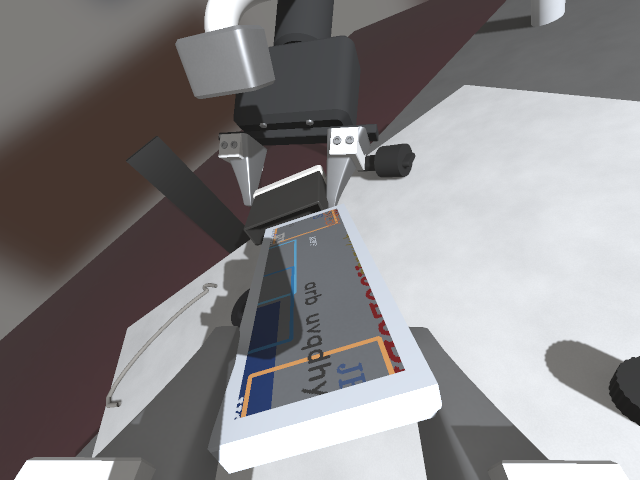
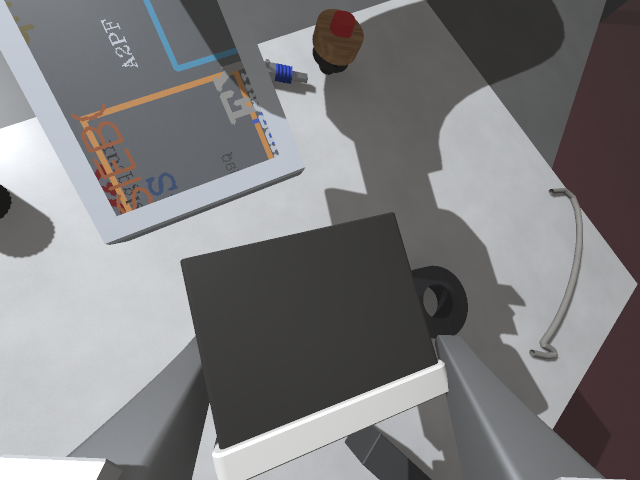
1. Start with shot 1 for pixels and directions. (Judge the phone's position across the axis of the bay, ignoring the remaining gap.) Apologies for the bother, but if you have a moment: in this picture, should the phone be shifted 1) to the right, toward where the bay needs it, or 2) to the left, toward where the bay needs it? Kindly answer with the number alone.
2

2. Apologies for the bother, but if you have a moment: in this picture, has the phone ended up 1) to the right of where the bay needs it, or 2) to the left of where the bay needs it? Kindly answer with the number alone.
1

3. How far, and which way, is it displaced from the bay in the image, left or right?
12.7 mm right

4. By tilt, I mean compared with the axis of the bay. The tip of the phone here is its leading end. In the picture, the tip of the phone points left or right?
left

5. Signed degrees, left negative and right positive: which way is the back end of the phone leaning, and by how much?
+2°

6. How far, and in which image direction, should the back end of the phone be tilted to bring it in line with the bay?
2° to the left

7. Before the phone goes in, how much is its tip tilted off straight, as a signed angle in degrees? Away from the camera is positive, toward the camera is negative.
+16°

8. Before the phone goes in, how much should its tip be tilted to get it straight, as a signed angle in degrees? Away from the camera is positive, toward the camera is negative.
-16°

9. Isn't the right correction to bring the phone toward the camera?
No

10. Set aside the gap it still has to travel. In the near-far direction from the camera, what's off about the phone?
It's too near the camera.

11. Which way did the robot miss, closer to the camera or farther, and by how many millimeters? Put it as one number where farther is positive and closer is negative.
-12.3 mm

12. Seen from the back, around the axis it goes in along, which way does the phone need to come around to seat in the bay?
Counterclockwise

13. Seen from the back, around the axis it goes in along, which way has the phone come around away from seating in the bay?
Clockwise

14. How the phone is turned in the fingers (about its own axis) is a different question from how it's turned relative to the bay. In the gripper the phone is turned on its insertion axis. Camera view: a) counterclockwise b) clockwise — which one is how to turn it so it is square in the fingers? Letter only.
b

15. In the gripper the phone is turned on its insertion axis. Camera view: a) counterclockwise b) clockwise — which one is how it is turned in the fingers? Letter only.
a

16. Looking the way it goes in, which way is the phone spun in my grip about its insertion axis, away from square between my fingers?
Counterclockwise
